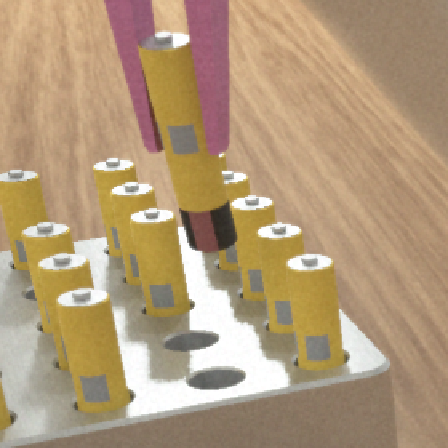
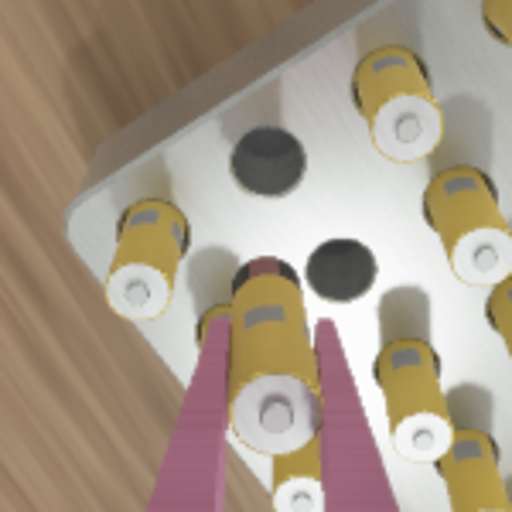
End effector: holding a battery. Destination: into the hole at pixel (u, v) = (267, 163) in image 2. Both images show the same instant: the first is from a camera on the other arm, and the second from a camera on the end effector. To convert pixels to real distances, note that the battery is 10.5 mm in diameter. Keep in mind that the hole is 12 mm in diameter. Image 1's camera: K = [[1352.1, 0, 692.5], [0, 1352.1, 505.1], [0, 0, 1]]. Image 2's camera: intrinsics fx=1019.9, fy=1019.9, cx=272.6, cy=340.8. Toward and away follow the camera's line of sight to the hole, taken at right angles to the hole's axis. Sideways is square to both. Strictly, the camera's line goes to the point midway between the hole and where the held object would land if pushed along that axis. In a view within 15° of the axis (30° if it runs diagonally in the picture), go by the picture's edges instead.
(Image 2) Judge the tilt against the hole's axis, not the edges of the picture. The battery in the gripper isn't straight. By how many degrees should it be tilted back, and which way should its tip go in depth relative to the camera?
7°, tip toward the camera
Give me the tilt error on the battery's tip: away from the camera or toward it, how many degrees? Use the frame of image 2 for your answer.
Away from the camera, 7°
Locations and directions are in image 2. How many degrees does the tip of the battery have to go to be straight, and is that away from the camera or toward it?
7°, toward the camera
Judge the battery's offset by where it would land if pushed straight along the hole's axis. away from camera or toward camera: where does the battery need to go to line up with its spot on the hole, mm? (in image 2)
toward camera, 10 mm
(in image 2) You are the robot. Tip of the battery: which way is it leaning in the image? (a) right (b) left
b
